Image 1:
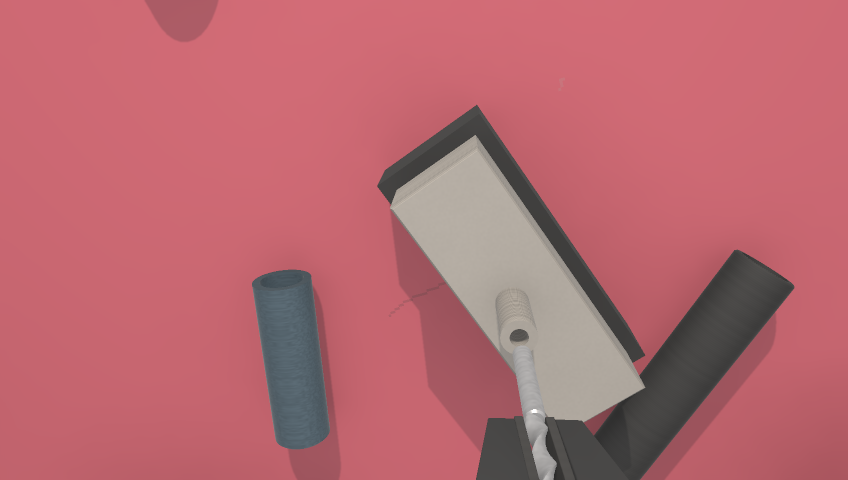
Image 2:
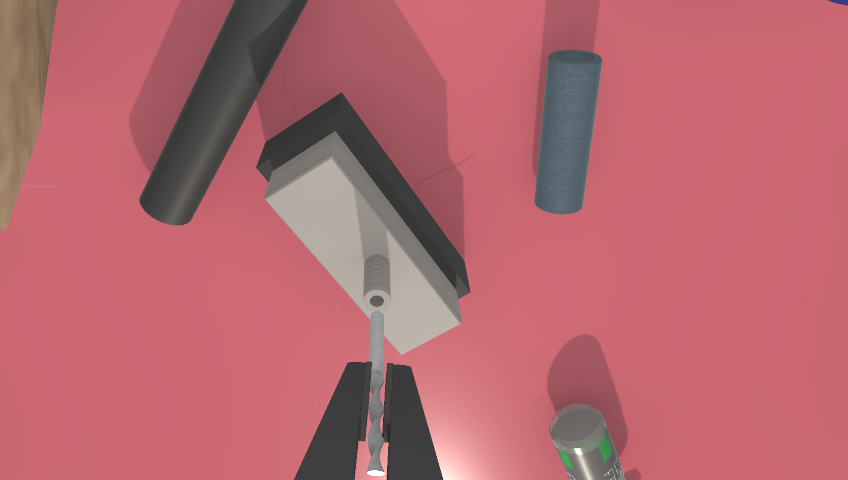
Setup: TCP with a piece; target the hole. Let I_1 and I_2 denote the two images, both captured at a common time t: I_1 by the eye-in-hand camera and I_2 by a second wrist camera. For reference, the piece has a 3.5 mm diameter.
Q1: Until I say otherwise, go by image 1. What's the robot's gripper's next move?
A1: It's lined up and straight, so guide it straight in.
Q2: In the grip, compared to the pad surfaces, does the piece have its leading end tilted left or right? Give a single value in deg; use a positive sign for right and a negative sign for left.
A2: +3
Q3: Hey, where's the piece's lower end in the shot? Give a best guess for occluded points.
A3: [521, 353]
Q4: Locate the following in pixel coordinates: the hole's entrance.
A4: [519, 337]
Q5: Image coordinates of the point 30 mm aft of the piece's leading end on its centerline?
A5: [541, 449]
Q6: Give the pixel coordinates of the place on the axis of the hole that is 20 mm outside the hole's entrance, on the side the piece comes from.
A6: [529, 390]
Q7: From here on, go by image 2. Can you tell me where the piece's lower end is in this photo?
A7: [377, 315]
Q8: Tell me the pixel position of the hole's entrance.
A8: [376, 301]
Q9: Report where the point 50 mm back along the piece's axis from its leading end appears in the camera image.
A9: [375, 473]
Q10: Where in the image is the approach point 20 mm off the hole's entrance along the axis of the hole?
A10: [376, 350]
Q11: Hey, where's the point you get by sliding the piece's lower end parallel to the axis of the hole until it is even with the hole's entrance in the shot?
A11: [377, 301]
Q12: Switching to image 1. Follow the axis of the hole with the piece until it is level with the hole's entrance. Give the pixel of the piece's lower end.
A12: [518, 338]
